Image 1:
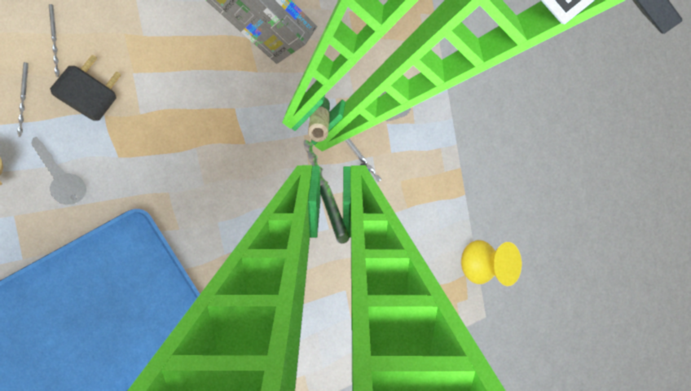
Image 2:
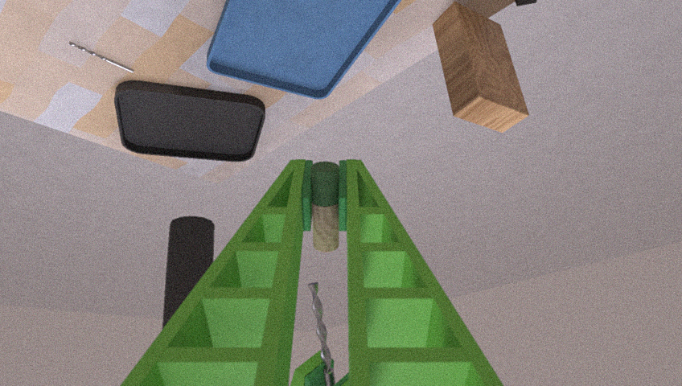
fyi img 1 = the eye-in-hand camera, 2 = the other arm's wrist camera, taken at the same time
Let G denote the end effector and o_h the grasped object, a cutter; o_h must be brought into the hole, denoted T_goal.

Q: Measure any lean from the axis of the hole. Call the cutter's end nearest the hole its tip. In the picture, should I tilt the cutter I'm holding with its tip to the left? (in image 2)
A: No

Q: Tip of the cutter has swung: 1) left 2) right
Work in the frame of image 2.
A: 1

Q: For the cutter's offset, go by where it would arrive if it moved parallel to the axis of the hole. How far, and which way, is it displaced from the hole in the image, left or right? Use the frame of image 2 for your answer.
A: 4.0 mm left

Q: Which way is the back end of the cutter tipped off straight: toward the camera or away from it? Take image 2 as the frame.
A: The back end is tipped toward the camera.

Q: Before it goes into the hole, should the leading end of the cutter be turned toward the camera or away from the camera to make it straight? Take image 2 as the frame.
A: toward
